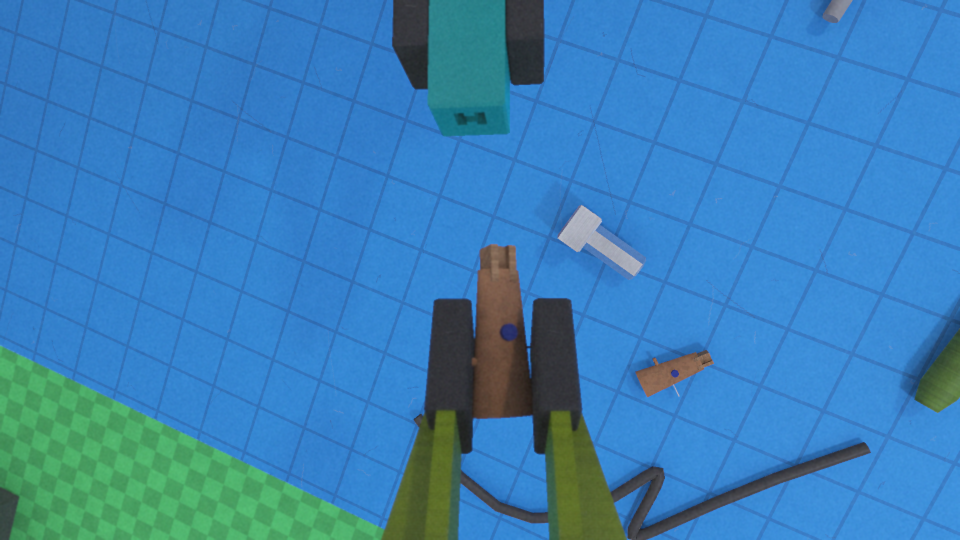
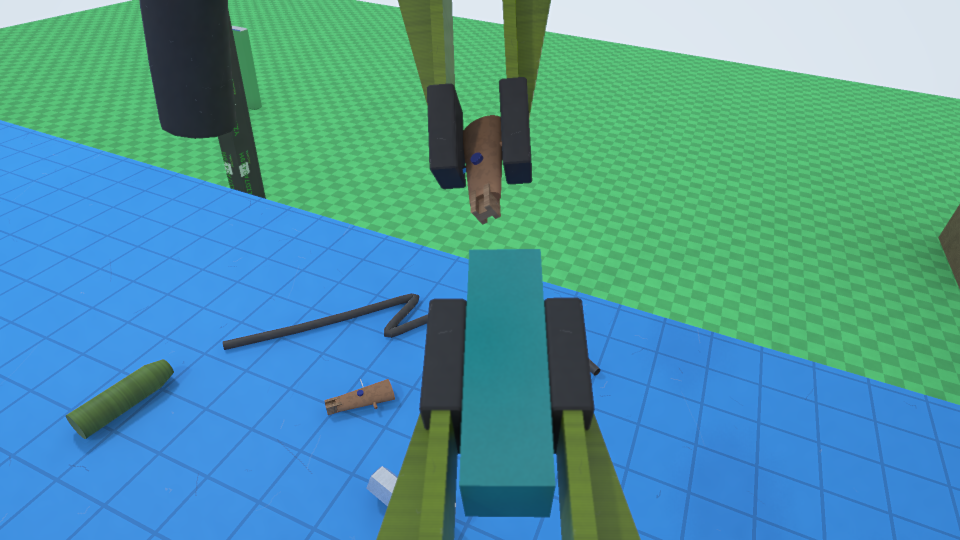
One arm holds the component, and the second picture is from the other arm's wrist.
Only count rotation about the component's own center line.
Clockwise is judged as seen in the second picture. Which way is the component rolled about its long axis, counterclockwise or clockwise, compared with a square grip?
counterclockwise
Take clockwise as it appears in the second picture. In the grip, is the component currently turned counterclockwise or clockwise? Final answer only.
counterclockwise
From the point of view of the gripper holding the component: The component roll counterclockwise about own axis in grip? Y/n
no
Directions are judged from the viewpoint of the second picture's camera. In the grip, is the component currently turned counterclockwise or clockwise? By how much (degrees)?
26.2° counterclockwise
